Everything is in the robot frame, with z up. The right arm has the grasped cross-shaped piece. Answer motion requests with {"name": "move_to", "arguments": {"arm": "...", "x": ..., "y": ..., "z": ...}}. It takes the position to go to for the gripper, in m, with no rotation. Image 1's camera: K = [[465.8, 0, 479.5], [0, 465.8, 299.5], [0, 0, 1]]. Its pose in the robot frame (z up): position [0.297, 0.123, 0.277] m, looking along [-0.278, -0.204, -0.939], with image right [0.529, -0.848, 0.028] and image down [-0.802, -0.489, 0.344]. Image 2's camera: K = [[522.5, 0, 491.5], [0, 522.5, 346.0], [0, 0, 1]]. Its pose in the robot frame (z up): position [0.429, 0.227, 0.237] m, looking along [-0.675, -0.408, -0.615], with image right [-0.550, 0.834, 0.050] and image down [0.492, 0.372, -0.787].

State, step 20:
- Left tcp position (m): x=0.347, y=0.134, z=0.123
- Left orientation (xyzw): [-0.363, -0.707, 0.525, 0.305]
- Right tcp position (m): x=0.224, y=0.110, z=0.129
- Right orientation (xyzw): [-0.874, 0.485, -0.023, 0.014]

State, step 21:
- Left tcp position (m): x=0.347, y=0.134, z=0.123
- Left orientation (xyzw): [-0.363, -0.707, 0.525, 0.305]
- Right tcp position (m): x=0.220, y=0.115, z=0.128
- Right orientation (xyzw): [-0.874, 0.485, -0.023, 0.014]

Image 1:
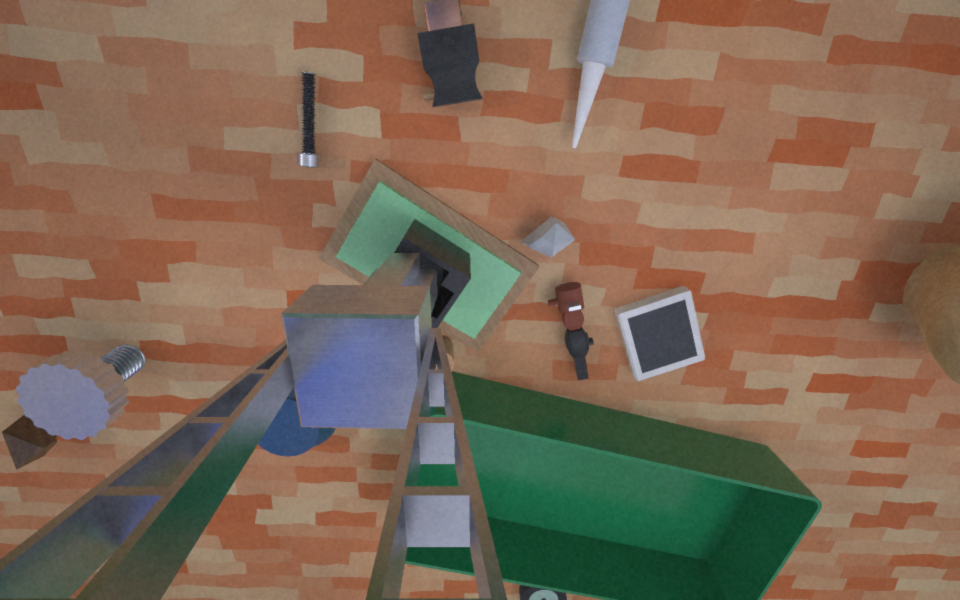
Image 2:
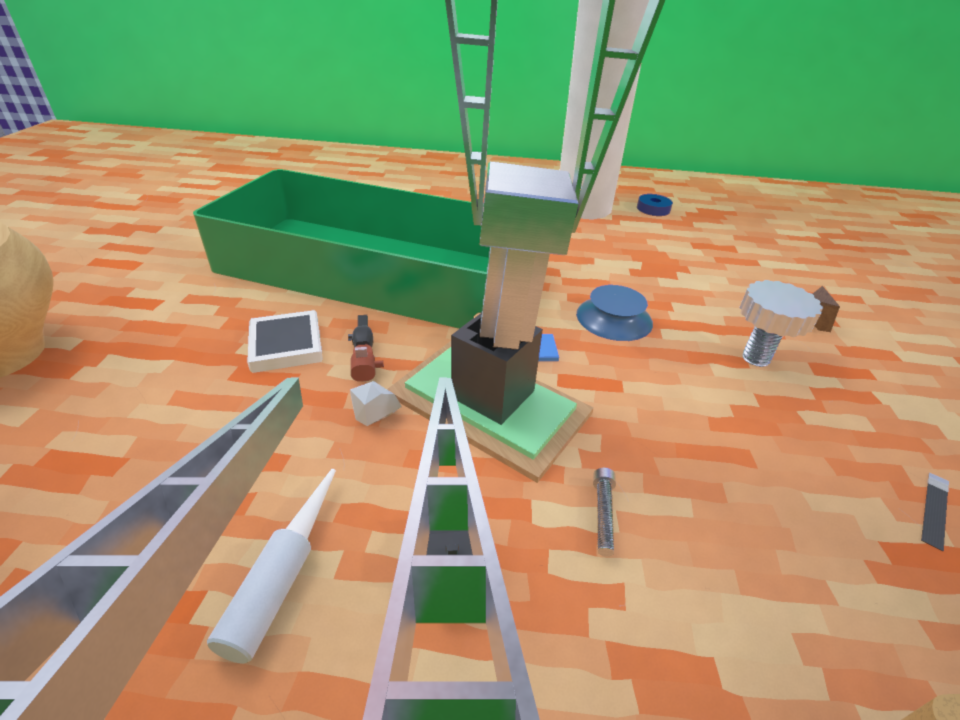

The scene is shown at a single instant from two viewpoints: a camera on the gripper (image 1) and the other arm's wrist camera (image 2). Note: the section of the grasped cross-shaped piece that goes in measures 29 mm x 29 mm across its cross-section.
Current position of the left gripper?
x=0.347, y=0.134, z=0.123

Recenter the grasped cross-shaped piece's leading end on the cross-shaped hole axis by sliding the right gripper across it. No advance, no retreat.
{"name": "move_to", "arguments": {"arm": "right", "x": 0.218, "y": 0.108, "z": 0.128}}

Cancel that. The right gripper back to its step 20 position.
{"name": "move_to", "arguments": {"arm": "right", "x": 0.224, "y": 0.110, "z": 0.129}}
